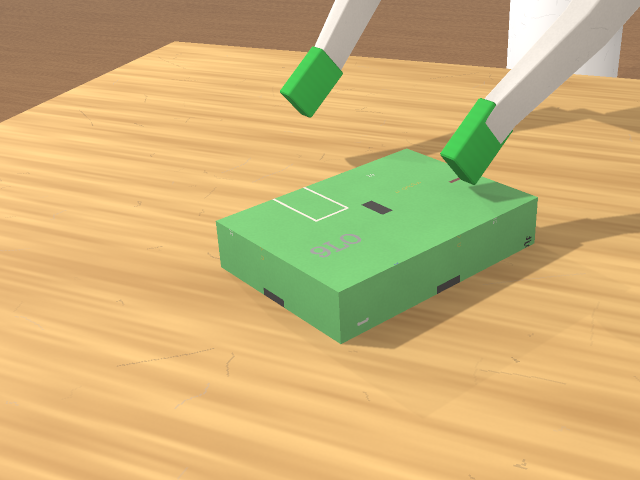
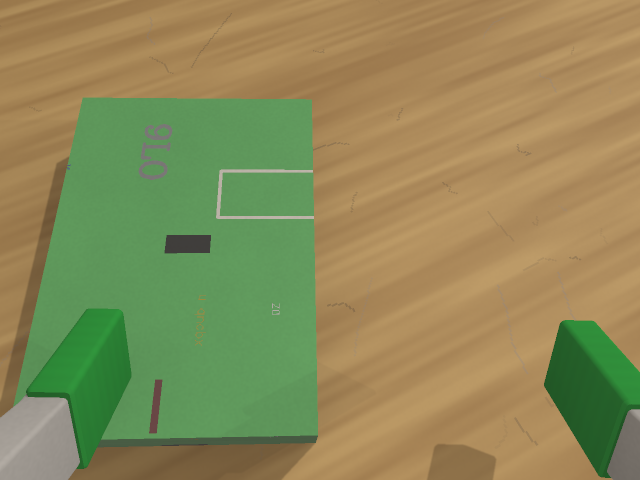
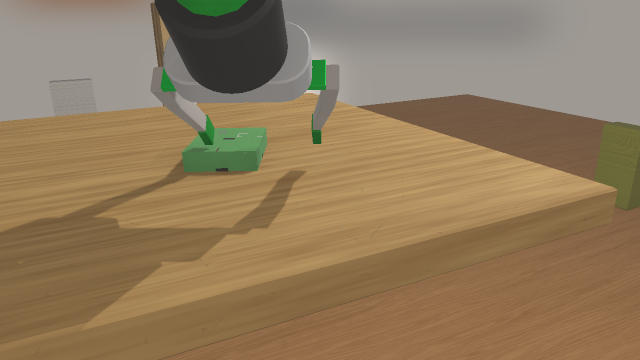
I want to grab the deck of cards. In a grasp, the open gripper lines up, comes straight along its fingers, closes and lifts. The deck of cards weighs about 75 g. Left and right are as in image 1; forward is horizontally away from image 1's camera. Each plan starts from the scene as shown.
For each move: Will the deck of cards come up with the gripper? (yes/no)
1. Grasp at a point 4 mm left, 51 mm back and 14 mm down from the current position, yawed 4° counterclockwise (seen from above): yes
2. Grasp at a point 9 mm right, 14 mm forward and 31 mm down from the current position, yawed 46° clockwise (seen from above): no
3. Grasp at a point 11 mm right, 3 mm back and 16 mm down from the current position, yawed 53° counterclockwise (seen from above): no
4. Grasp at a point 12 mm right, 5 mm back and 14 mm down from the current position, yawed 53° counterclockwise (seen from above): no
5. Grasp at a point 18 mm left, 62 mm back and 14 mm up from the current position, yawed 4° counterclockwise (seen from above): no
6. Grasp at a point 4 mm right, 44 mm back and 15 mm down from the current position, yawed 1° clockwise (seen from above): yes
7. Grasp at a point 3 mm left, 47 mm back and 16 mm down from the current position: yes
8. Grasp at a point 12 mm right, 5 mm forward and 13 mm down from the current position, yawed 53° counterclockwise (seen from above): no
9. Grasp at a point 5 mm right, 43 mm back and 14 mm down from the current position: yes
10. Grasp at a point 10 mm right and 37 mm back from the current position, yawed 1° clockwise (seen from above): no
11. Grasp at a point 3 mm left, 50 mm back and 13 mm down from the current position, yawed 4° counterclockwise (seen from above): yes
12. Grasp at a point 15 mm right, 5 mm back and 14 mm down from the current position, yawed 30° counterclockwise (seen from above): no
